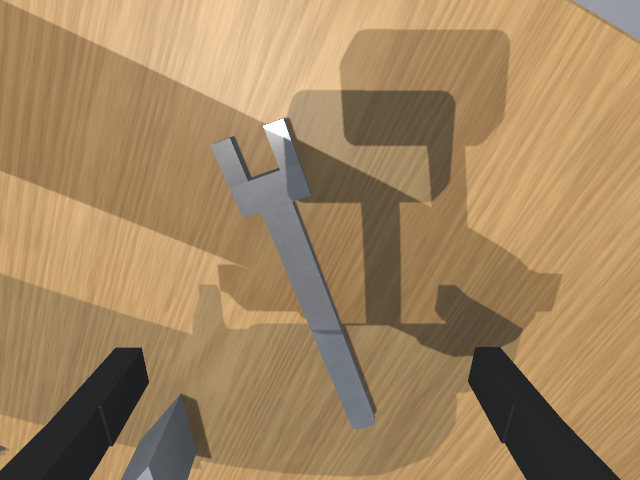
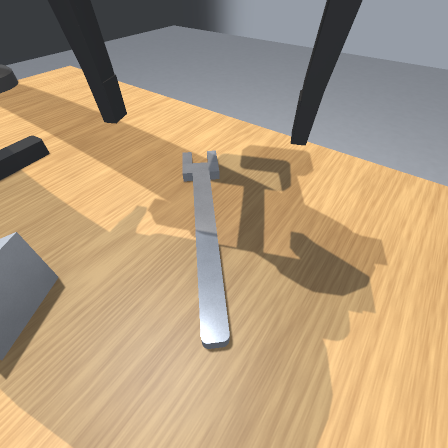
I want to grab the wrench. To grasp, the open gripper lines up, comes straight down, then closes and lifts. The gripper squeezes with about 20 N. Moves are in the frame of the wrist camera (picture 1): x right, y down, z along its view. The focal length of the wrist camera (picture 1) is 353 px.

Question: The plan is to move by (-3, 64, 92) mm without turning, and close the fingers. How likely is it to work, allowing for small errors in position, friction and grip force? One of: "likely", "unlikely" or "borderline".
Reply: borderline

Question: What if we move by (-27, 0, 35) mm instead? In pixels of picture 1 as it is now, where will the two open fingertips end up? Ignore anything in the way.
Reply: (123, 335) and (374, 335)

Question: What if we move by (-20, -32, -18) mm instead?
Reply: (41, 270) and (427, 272)

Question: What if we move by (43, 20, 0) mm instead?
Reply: (279, 428) and (601, 425)

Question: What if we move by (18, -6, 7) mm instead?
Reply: (208, 341) and (514, 341)

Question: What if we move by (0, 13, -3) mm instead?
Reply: (142, 409) and (476, 407)

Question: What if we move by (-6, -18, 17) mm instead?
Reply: (151, 302) and (436, 303)
